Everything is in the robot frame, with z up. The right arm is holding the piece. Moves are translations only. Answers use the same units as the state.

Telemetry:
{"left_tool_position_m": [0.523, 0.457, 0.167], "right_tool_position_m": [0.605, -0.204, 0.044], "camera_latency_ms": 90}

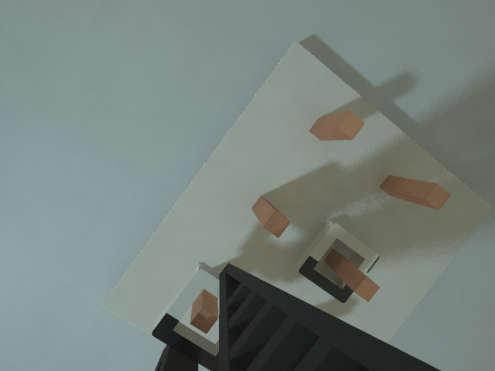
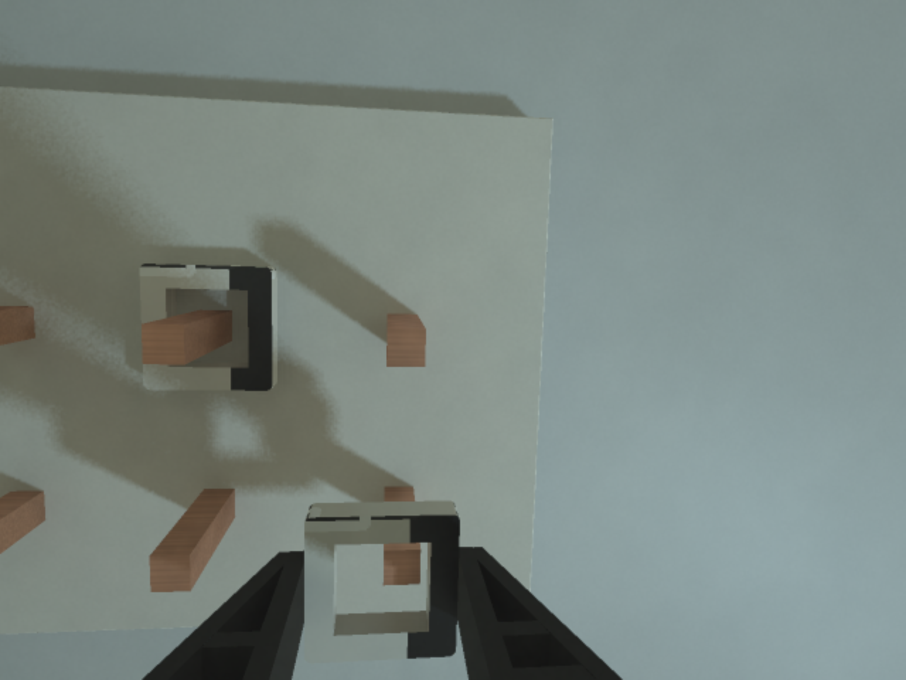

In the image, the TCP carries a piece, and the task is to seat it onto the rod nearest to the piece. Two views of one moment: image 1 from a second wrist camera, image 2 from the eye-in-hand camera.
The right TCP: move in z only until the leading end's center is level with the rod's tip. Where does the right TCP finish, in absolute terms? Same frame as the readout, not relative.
[0.605, -0.204, 0.044]
